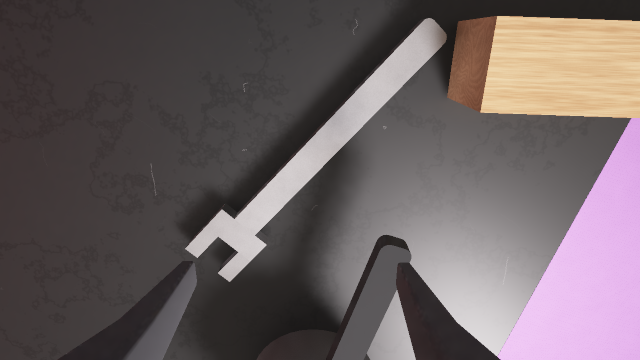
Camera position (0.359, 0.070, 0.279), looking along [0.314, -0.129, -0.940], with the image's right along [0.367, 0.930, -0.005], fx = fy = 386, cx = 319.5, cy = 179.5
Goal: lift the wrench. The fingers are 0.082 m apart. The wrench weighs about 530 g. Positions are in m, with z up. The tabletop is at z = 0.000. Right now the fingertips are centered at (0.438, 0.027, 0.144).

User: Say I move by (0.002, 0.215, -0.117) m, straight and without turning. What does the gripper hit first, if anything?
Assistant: The block
